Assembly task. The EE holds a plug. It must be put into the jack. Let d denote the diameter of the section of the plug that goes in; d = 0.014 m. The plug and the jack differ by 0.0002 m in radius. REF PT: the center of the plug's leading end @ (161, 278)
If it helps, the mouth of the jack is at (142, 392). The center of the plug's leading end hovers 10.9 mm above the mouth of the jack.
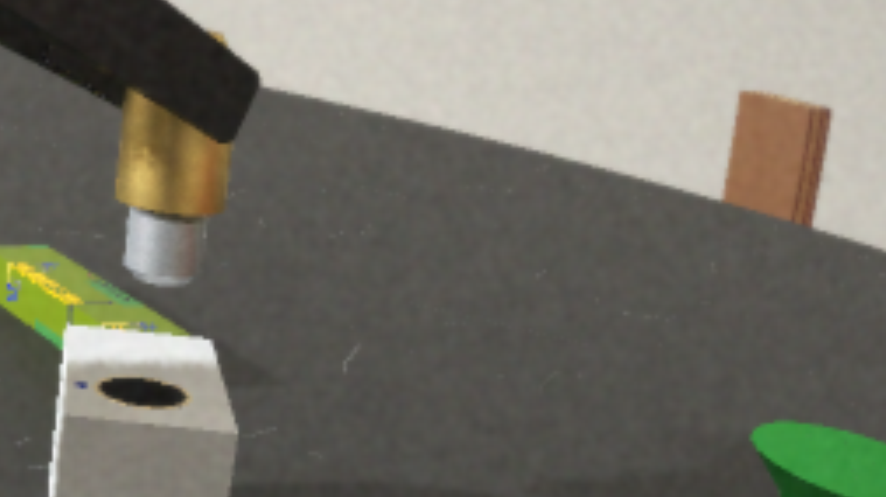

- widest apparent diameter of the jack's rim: 89 px
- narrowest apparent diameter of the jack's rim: 27 px
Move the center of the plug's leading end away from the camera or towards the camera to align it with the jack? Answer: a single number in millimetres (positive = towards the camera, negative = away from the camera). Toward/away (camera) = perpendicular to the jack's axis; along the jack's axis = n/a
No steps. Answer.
33
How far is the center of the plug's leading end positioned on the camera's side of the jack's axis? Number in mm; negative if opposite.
-33
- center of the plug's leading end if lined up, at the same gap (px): (150, 327)
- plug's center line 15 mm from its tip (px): (170, 196)
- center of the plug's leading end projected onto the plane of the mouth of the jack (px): (154, 337)
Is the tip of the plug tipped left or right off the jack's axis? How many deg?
0°
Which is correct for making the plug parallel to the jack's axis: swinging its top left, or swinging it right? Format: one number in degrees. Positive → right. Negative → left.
0
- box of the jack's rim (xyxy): [98, 377, 186, 407]
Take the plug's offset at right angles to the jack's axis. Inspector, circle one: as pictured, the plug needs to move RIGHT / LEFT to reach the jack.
Left
